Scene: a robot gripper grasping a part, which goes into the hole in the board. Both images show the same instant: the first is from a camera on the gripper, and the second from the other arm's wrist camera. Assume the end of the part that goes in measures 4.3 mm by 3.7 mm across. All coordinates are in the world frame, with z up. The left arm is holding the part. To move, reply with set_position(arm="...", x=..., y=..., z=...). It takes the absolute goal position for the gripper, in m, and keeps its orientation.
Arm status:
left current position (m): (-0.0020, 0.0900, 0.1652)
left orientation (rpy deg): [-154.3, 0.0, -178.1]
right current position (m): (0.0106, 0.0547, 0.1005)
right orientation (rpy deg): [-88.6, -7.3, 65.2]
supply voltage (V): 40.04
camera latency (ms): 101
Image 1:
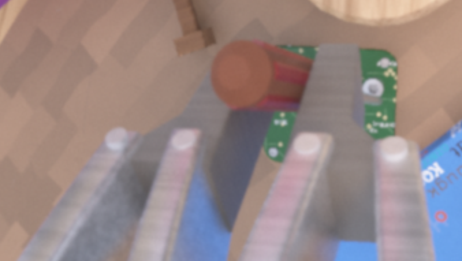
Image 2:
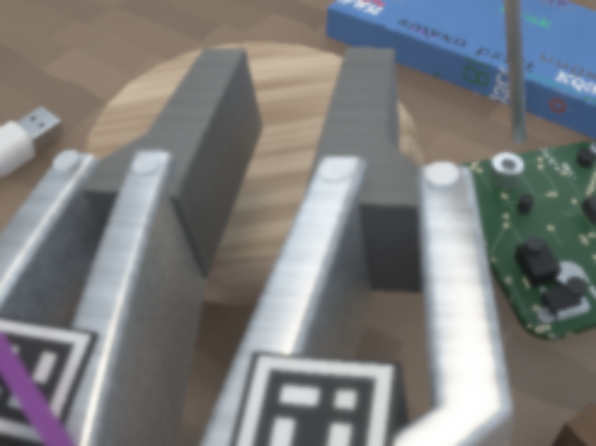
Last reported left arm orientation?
[-154.3, 0.0, -178.1]

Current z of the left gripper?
0.1652

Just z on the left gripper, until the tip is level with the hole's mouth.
set_position(arm="left", x=-0.0020, y=0.0900, z=0.1597)
